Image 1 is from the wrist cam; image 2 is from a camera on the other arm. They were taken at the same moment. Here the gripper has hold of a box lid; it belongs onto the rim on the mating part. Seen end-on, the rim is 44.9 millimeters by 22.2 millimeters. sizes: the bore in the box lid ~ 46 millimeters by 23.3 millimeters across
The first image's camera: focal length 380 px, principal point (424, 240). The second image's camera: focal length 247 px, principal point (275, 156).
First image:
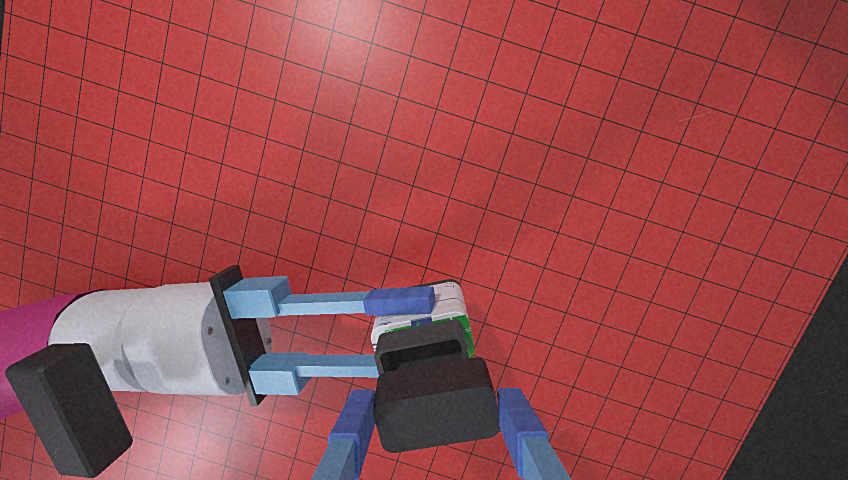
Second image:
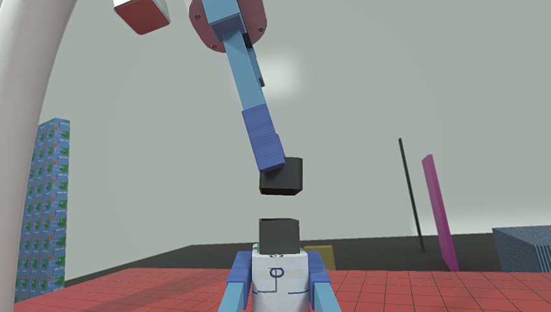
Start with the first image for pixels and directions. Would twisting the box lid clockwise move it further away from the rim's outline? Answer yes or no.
Yes

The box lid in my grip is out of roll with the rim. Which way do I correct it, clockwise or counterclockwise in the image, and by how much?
Counterclockwise, by 2°.

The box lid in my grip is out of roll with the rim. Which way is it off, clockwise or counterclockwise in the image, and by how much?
Clockwise, by 2°.

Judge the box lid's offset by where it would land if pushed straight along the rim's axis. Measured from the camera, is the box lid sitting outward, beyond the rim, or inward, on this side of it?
Outward

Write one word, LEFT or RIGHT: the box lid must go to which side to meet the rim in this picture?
LEFT

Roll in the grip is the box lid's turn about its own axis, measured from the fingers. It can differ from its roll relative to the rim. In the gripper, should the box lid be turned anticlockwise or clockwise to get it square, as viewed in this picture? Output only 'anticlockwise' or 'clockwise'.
clockwise

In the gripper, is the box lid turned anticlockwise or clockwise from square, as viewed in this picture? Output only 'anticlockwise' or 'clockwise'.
anticlockwise

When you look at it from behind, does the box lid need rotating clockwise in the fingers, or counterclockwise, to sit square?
clockwise

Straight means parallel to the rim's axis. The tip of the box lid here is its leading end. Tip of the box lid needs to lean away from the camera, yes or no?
Yes
